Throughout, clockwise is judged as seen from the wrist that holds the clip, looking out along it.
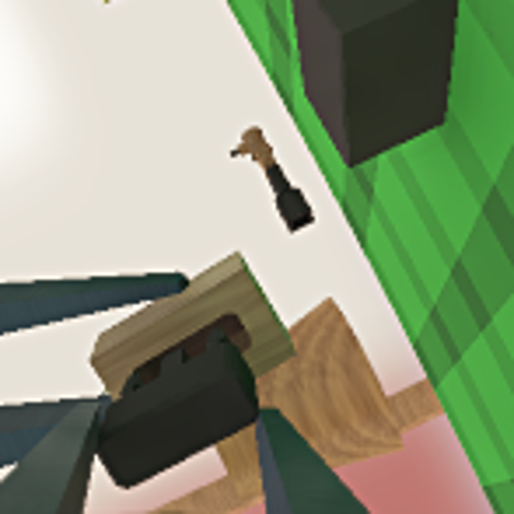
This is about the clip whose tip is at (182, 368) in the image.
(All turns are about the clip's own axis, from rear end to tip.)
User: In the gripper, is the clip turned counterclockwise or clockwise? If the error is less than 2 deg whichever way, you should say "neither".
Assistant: counterclockwise

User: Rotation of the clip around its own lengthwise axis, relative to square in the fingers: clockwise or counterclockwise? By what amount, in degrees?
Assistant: 32 deg counterclockwise
